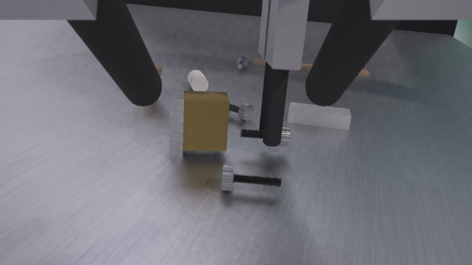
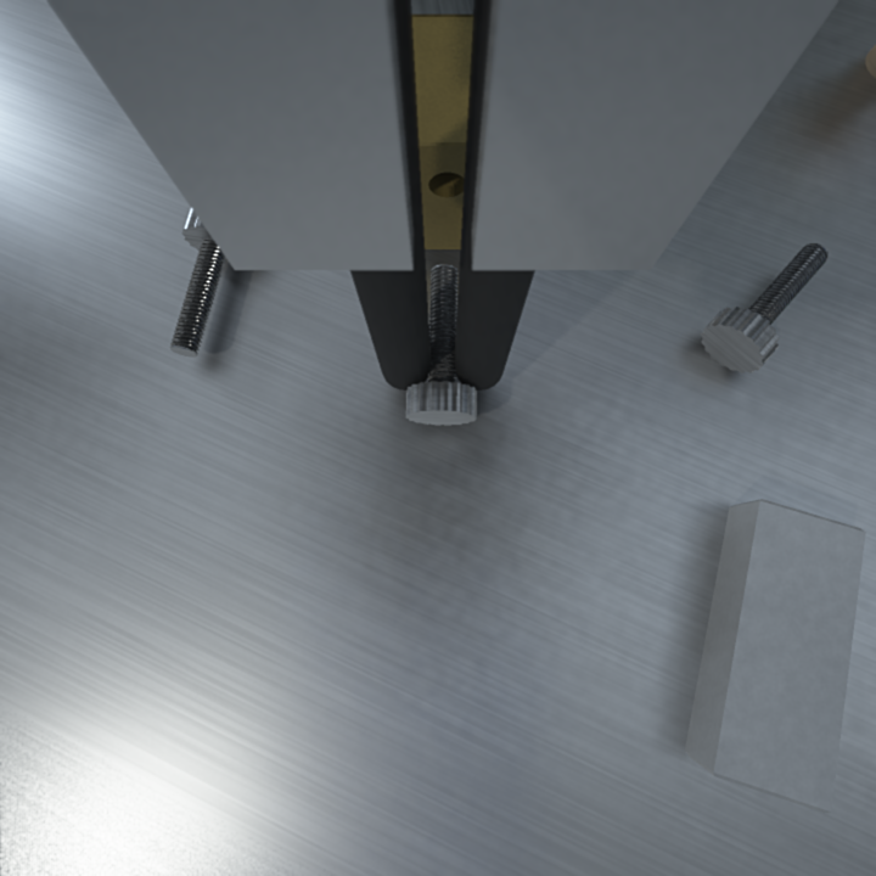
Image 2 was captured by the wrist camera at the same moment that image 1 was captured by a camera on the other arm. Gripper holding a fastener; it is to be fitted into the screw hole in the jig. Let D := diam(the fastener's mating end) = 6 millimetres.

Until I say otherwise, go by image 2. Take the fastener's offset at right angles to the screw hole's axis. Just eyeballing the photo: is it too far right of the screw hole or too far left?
It's too far left.

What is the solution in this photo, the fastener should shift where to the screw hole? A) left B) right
B

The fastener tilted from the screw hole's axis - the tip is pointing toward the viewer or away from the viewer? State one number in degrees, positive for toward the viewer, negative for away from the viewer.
3

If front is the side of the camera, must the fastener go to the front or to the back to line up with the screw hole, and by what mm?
To the front, 15 mm.

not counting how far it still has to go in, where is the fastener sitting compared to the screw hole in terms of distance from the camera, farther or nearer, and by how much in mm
farther, 15 mm

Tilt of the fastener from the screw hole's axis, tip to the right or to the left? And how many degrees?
1° right
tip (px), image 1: x=240, y=133
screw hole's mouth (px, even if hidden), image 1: x=226, y=111
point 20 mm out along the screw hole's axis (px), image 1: x=256, y=112
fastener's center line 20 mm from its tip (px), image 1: x=269, y=135
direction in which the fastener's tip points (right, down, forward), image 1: [-0.99, -0.08, -0.12]
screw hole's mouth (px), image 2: x=447, y=185
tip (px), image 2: x=444, y=270
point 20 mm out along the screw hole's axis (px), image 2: x=447, y=278
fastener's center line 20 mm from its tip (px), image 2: x=442, y=359
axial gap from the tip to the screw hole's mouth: 10 mm
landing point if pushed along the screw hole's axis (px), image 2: x=444, y=229
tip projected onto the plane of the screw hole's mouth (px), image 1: x=225, y=132

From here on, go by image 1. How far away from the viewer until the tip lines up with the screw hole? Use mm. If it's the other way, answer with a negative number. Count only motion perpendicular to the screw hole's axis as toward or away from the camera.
-4
